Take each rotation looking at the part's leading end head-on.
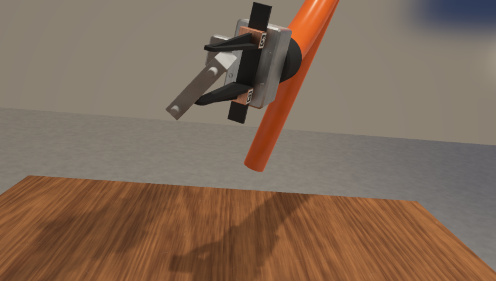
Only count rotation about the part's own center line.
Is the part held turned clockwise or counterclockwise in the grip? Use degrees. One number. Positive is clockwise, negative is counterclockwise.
32

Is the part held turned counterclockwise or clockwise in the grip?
clockwise

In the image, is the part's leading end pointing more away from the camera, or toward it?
toward
